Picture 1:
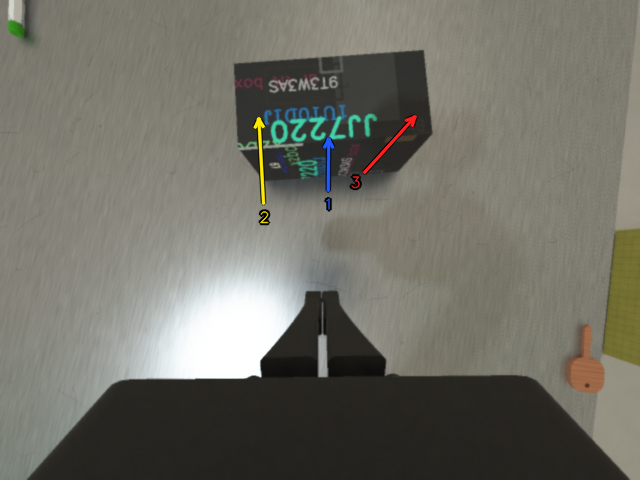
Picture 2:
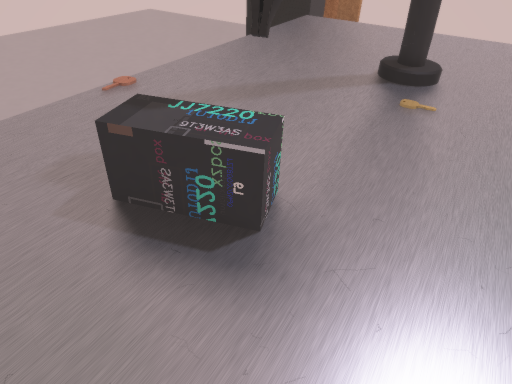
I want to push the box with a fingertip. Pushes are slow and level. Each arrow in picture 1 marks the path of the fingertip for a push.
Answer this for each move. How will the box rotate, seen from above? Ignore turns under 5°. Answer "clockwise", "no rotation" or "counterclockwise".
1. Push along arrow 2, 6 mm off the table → clockwise
